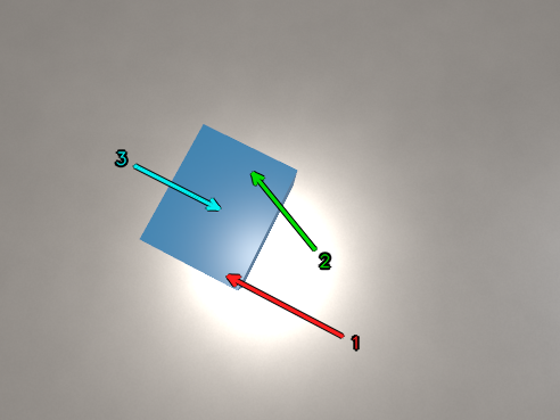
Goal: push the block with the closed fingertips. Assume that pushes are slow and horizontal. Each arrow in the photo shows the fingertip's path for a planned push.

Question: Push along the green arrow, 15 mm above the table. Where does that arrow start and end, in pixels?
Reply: From [314, 249] to [253, 173]

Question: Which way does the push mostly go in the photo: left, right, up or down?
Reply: up

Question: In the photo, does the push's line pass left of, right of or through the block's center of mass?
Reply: Right of it

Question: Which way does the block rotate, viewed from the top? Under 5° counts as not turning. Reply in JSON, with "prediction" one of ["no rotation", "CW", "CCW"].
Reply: {"prediction": "CCW"}
